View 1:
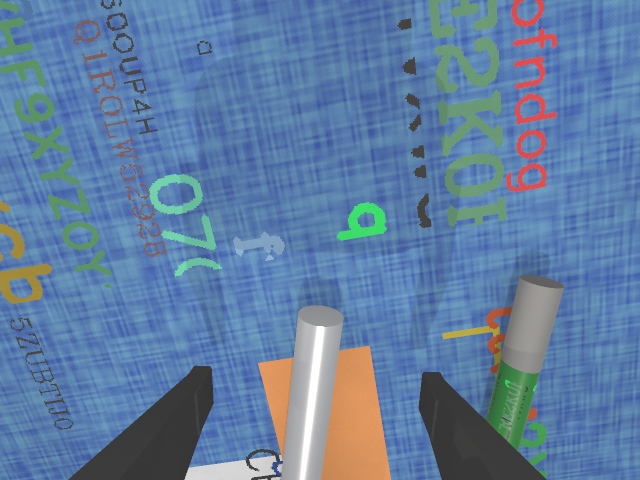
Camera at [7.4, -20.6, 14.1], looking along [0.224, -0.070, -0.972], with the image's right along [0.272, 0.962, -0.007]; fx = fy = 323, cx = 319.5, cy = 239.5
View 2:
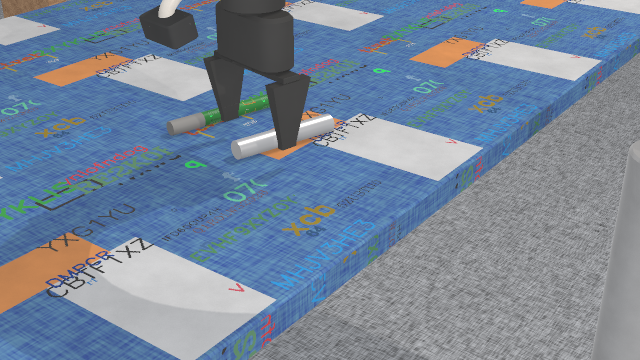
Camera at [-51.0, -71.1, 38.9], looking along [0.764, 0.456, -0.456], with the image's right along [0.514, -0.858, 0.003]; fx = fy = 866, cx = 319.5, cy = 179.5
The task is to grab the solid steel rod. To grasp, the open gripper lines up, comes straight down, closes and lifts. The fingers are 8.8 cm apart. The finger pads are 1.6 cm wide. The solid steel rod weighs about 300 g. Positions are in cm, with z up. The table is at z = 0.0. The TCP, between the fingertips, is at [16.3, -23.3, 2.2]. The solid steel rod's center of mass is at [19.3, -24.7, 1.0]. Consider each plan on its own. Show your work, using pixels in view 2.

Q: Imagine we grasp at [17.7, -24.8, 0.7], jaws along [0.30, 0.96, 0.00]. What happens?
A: Open fingertips: [250, 130] and [304, 157]
Their height above the table: 0.7 cm
Way in: clear.
The fingers overlap it by 1.3 cm from their tips.
Width at the pads: 2.0 cm
Once gripped, the pads press on it head-on.
Weight: about 300 g
Center of mass: [284, 135], 1.5 cm horizontally from the middle of where it's gripped
The pads can hold that.
Answer: It's held firmly, and lifts cleanly.

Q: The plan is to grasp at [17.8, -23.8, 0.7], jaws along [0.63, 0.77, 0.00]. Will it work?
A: Open fingertips: [258, 125] and [282, 158]
Their height above the table: 0.7 cm
Way in: clear.
The fingers overlap it by 1.3 cm from their tips.
Width at the pads: 2.4 cm
Once gripped, the pads press on it head-on.
Weight: about 300 g
Center of mass: [284, 135], 1.8 cm horizontally from the middle of where it's gripped
The pads can hold that.
Answer: Yes

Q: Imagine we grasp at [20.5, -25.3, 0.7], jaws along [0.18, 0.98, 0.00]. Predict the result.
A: Open fingertips: [265, 125] and [325, 147]
Their height above the table: 0.7 cm
Way in: clear.
The fingers overlap it by 1.3 cm from their tips.
Width at the pads: 2.3 cm
Once gripped, the pads press on it head-on.
Weight: about 300 g
Center of mass: [284, 135], 1.3 cm horizontally from the middle of where it's gripped
The pads can hold that.
Answer: It's held firmly, and lifts cleanly.

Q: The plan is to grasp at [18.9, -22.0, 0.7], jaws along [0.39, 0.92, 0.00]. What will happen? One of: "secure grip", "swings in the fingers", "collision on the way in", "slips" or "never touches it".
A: Open fingertips: [239, 121] and [283, 148]
Their height above the table: 0.7 cm
Way in: clear.
The fingers overlap it by 1.3 cm from their tips.
Width at the pads: 2.2 cm
Once gripped, the pads press on it head-on.
Weight: about 300 g
Center of mass: [284, 135], 1.5 cm horizontally from the middle of where it's gripped
The pads can hold that.
Answer: secure grip

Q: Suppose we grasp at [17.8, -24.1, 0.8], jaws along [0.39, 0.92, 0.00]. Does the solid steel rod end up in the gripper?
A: Open fingertips: [249, 127] and [295, 155]
Their height above the table: 0.8 cm
Way in: clear.
The fingers overlap it by 1.2 cm from their tips.
Width at the pads: 1.9 cm
Once gripped, the pads press on it head-on.
Weight: about 300 g
Center of mass: [284, 135], 1.7 cm horizontally from the middle of where it's gripped
The pads can hold that.
Answer: Yes
